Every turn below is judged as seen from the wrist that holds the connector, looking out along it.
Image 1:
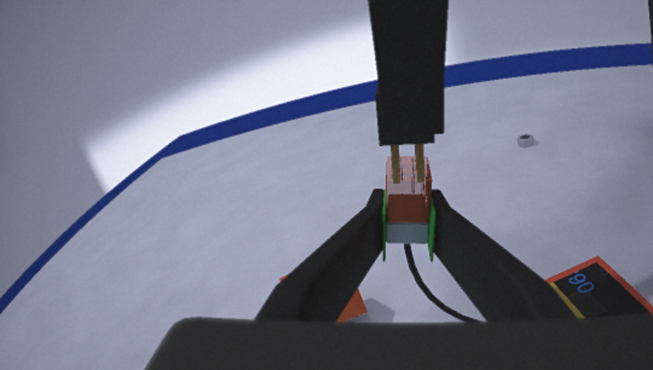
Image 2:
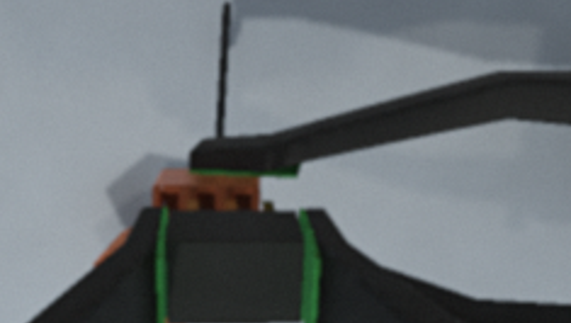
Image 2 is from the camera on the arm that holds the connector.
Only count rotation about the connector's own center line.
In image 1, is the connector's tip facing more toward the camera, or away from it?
away
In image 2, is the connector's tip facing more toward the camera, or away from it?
away
